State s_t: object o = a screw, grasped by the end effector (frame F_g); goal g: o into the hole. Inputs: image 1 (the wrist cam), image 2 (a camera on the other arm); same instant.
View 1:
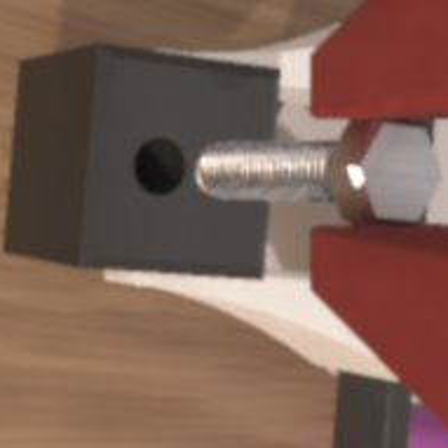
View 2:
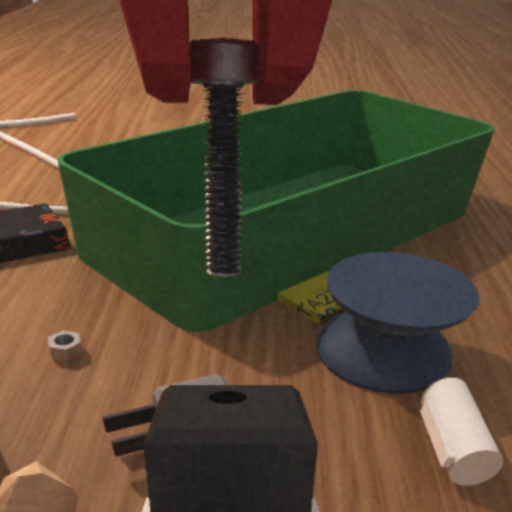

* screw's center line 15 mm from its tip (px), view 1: (306, 171)
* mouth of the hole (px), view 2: (227, 397)
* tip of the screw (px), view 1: (217, 170)
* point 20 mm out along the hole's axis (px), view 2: (227, 277)
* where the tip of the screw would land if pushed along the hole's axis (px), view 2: (224, 391)

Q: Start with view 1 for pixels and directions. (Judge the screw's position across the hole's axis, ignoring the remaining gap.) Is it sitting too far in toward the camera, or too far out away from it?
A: Too far in toward the camera

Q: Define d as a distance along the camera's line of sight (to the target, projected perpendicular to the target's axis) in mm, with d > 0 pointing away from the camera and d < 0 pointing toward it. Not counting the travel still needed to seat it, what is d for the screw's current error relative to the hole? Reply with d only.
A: -3.1
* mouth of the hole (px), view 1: (159, 166)
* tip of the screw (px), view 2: (223, 272)

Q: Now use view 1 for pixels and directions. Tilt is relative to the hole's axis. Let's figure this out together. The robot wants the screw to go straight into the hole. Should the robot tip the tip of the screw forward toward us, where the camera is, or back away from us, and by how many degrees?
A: Back away from us, 6 degrees.

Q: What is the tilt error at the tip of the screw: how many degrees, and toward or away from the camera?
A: 6° toward the camera
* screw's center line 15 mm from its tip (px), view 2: (223, 163)
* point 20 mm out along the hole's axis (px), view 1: (241, 167)
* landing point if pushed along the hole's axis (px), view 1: (136, 169)

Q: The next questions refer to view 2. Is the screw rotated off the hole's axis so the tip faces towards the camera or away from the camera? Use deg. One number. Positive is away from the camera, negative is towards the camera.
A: +6

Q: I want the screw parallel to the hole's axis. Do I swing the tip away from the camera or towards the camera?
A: towards
